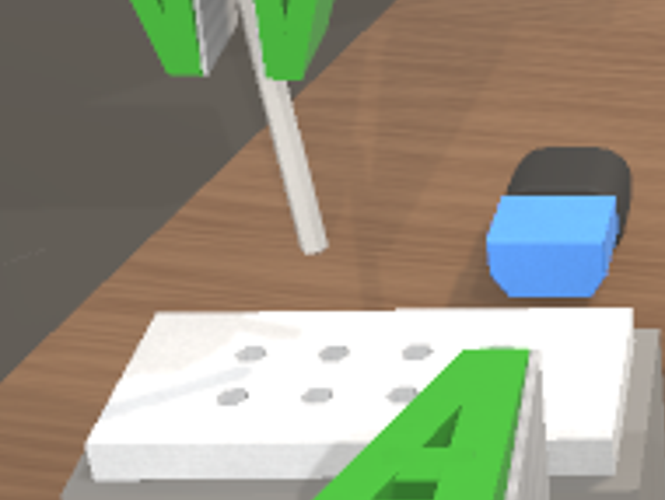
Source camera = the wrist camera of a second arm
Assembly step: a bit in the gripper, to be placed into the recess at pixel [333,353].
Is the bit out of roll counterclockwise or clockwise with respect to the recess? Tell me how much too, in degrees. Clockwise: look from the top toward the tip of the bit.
Can't tell exactly from this view: somewhere between 12° clockwise and 45° counterclockwise. I'd look again from closer, or from another side.
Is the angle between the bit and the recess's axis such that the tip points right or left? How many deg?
5° right
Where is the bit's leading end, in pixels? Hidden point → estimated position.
(314, 249)
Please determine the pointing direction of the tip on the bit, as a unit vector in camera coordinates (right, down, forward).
[0.14, 0.88, 0.45]
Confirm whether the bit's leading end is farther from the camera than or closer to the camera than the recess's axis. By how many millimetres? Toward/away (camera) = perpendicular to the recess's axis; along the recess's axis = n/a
3.9 mm farther
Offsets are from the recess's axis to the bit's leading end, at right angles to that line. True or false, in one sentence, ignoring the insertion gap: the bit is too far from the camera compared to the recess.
True, it is too far from the camera.
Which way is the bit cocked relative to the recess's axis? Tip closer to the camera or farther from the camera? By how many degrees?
6° closer
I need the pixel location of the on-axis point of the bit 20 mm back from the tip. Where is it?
(277, 101)
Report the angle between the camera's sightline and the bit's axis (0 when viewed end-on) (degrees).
69
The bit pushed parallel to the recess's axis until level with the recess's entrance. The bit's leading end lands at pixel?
(329, 338)
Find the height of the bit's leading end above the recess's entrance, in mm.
13.2
